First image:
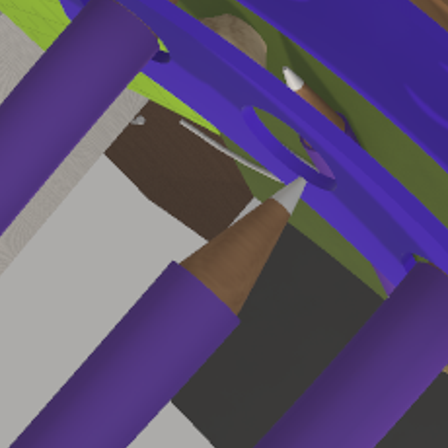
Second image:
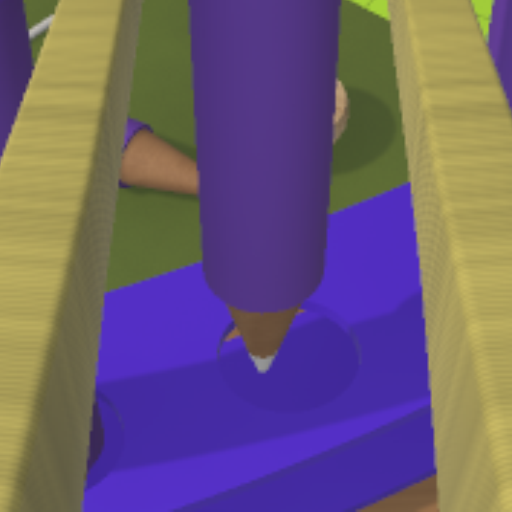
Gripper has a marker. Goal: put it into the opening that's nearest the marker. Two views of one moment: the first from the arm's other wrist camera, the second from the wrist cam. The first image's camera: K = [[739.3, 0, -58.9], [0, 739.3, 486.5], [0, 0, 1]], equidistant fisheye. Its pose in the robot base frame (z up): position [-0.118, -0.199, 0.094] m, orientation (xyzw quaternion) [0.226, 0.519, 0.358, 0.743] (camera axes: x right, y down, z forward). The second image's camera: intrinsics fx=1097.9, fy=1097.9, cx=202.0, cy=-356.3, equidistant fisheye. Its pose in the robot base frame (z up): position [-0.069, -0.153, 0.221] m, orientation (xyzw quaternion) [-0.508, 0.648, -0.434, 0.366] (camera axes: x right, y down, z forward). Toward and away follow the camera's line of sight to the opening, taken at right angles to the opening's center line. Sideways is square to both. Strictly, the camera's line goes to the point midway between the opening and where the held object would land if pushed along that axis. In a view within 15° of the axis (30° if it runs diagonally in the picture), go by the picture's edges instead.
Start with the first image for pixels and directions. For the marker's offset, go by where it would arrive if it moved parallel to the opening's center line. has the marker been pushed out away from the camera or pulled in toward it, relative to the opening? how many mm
pulled in toward the camera, 3.4 mm
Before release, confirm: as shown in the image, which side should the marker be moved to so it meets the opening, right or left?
Left
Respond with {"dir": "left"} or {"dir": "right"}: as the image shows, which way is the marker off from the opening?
{"dir": "right"}
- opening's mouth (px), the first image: (288, 148)
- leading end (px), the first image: (303, 179)
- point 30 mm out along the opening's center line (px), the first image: (197, 254)
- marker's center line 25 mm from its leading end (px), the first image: (224, 270)
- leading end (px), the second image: (262, 367)
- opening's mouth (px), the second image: (288, 353)
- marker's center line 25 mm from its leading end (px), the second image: (263, 286)
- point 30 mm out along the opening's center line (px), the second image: (292, 255)
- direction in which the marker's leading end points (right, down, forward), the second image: [0.03, 0.93, 0.36]
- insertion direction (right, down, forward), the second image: [0.03, 0.93, 0.36]
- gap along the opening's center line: 0.0040 m
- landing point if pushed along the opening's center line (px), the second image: (262, 379)
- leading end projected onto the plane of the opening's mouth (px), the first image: (315, 165)
